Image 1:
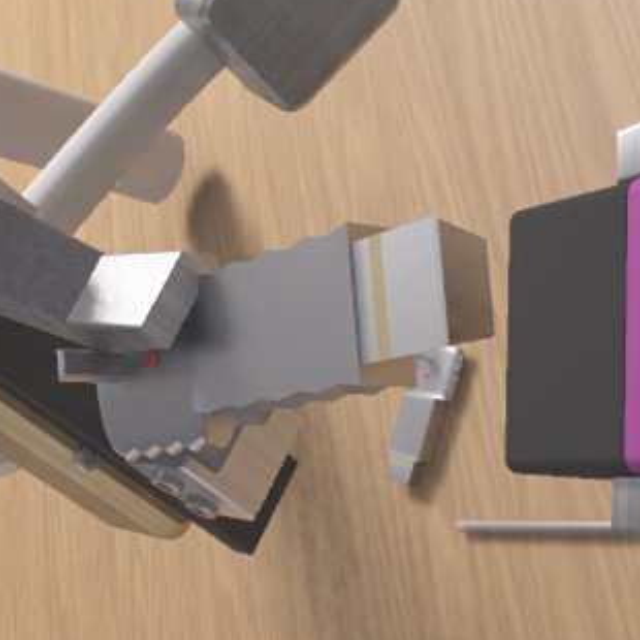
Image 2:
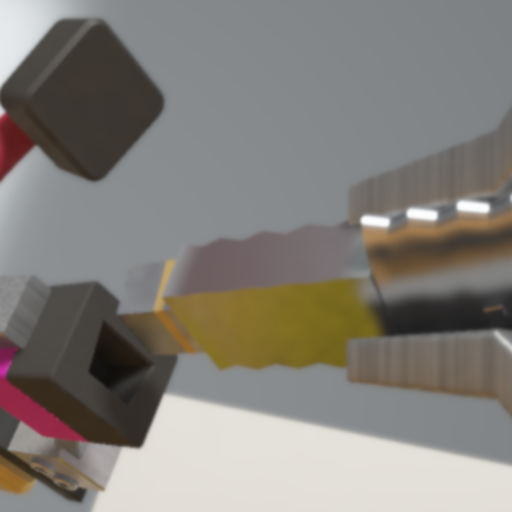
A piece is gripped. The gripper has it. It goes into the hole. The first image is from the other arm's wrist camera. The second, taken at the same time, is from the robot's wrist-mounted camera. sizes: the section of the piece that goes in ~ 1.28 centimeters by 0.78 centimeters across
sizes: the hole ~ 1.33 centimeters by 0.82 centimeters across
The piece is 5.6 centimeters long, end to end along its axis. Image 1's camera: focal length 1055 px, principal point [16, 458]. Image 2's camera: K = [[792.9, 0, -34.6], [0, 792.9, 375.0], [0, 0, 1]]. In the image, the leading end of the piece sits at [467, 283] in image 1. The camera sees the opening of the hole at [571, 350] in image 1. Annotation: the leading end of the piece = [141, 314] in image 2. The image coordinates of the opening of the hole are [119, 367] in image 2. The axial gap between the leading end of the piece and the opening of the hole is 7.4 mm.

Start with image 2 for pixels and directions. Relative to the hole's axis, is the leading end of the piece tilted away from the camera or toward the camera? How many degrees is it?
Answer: toward, 6 deg
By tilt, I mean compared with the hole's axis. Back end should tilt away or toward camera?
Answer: toward
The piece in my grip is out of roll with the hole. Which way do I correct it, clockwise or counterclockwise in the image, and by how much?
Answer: Counterclockwise, by 4°.
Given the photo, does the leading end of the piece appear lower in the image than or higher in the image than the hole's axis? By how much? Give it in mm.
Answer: higher, 8.1 mm
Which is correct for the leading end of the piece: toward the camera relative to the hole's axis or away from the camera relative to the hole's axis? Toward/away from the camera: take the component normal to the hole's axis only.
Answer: toward
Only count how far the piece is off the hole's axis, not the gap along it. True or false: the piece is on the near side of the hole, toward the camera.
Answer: True
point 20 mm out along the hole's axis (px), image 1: [404, 371]
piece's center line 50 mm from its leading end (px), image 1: [144, 367]
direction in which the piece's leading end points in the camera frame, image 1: [0.53, -0.09, -0.84]
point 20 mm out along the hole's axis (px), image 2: [226, 369]
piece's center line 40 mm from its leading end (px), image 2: [440, 288]
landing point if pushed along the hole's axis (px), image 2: [105, 316]
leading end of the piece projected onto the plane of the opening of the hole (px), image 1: [535, 269]
